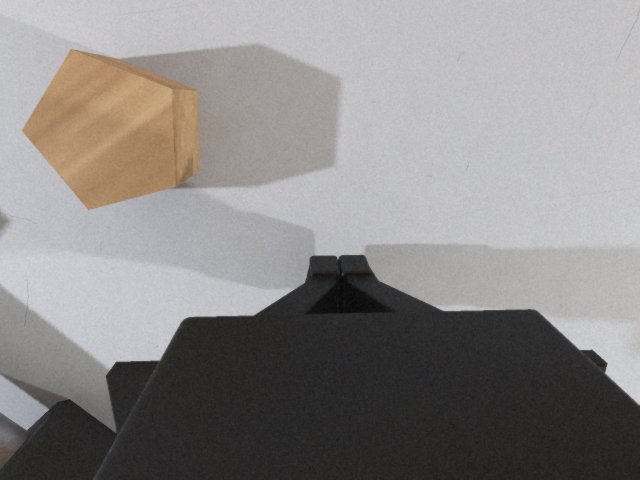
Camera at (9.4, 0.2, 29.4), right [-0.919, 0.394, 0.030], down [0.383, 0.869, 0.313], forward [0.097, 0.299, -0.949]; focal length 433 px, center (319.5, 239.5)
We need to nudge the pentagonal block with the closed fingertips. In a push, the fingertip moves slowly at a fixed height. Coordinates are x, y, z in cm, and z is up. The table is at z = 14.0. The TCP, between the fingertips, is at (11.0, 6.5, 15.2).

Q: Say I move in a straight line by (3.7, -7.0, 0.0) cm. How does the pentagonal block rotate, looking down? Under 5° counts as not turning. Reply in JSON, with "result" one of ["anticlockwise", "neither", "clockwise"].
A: {"result": "neither"}
